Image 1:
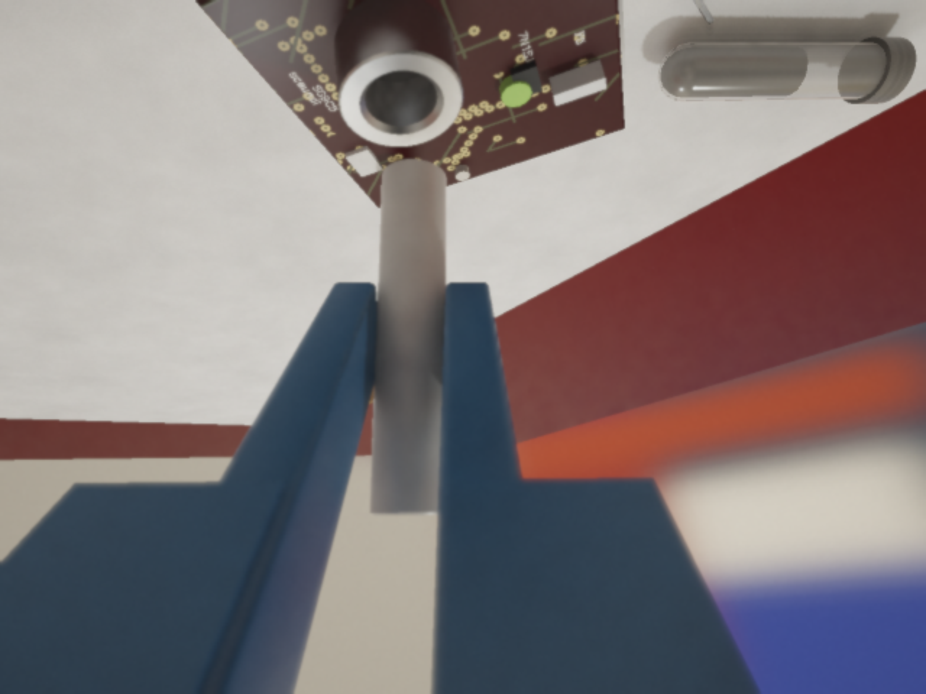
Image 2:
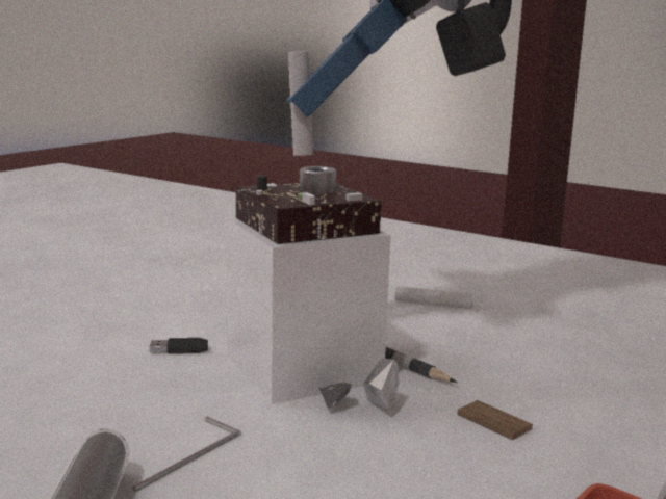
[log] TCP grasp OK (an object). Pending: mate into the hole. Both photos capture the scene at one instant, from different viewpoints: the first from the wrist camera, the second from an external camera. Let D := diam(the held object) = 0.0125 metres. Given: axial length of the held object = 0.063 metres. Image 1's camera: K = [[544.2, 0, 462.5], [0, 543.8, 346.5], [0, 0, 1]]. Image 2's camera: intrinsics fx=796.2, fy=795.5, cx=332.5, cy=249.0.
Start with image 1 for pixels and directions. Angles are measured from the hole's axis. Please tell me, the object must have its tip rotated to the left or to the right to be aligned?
To the left.

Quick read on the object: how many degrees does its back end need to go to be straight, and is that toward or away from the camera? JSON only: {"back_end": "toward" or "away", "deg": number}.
{"back_end": "toward", "deg": 3}

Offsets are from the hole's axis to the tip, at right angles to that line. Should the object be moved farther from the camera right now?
No

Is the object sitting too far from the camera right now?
Yes

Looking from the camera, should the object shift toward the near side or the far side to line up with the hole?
Near side
